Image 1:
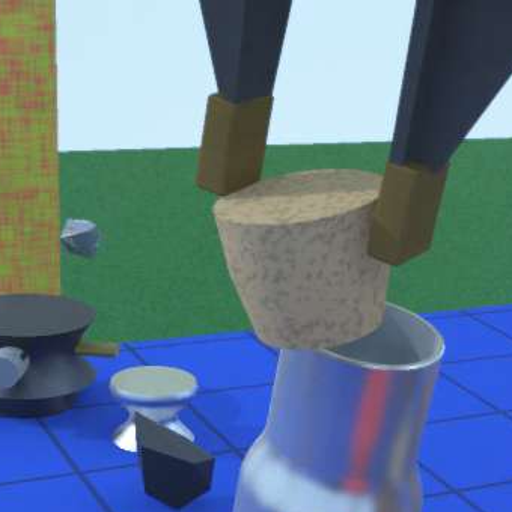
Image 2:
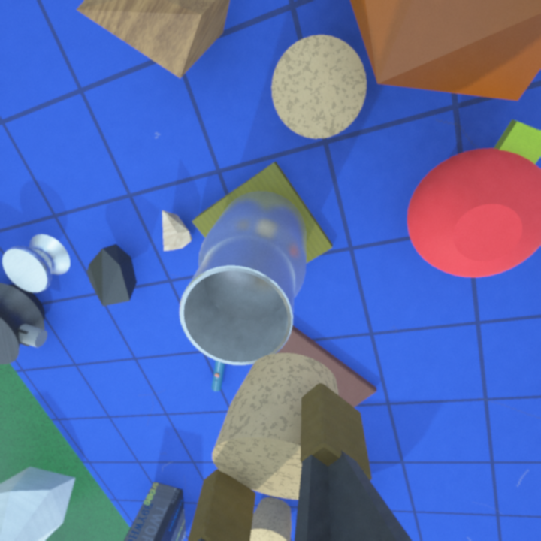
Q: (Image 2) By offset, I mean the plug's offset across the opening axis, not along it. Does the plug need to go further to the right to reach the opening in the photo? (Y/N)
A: N
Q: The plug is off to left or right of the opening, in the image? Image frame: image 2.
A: Right
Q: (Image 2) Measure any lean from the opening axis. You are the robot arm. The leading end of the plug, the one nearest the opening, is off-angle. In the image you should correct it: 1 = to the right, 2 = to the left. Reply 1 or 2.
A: 2
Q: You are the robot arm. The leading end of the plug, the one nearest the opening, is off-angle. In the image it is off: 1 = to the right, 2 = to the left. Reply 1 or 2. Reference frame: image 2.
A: 1
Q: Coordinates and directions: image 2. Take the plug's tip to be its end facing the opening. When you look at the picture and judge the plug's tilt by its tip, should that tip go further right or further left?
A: The tip should go further left.
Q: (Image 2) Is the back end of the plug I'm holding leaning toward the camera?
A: No.
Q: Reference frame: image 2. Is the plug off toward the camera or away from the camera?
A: away from the camera
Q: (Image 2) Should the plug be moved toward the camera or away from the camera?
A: toward the camera
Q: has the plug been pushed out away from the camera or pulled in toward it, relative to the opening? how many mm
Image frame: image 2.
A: pushed out away from the camera, 11.0 mm
